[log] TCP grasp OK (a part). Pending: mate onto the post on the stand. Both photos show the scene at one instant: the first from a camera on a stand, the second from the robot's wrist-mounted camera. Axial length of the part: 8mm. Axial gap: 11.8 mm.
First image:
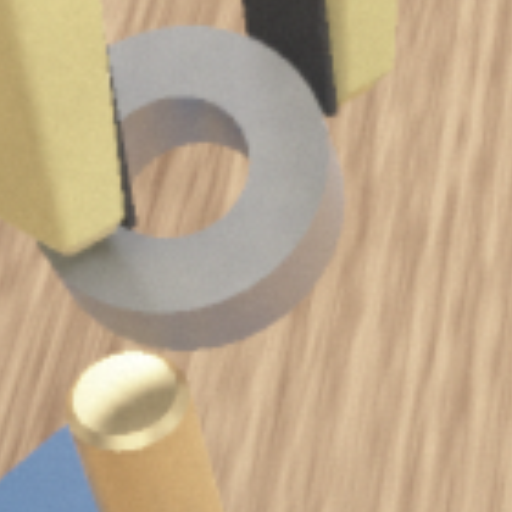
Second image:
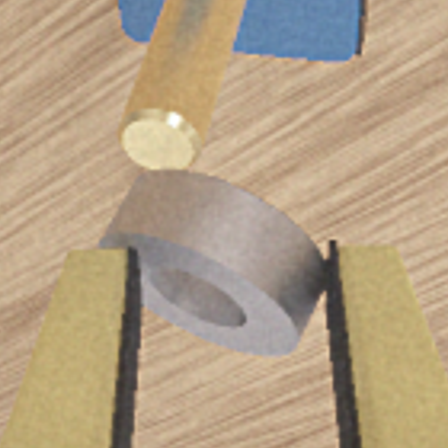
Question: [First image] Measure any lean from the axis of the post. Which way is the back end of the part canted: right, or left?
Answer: It's canted left.
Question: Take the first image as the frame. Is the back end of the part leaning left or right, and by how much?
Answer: Left, 6.4°
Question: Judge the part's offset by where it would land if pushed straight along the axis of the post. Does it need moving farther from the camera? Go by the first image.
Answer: No.
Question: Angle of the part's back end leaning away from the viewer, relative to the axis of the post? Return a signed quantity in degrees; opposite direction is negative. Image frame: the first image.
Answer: -18.3
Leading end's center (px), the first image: x=196, y=210
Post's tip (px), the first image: x=125, y=393
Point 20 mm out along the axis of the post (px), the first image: x=72, y=222
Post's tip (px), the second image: x=157, y=146
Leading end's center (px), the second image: x=230, y=233
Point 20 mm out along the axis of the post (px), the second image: x=112, y=280
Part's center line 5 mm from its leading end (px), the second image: x=210, y=271
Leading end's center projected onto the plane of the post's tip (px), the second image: x=250, y=156
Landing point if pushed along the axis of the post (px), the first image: x=221, y=310
